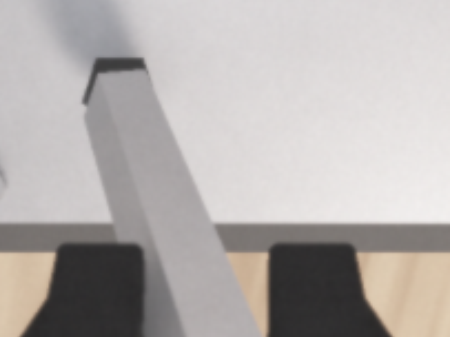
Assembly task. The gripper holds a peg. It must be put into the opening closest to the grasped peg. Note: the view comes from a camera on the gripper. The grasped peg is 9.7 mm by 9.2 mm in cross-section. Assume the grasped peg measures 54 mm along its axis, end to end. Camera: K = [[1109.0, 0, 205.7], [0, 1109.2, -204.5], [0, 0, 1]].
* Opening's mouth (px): (119, 90)
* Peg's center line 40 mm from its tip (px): (190, 292)
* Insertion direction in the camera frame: [0.00, -0.04, 1.00]
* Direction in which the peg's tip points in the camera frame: [-0.23, -0.17, 0.96]
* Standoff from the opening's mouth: 0.006 m
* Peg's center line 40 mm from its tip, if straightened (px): (87, 241)
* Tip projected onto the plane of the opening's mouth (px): (124, 88)

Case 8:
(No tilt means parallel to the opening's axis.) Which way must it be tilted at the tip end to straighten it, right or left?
right

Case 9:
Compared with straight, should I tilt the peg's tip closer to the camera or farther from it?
Farther from the camera.

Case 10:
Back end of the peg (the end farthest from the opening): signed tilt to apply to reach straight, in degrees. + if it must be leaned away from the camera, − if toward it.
-4°
